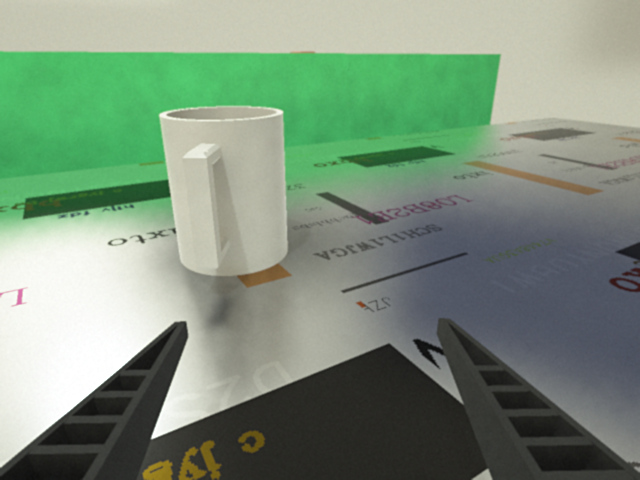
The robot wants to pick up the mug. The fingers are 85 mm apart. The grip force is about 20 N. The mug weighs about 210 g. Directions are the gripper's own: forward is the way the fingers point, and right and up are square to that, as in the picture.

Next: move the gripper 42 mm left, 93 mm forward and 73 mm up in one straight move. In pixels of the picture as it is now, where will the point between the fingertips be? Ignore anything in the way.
[222, 83]

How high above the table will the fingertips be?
114 mm

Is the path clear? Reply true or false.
true
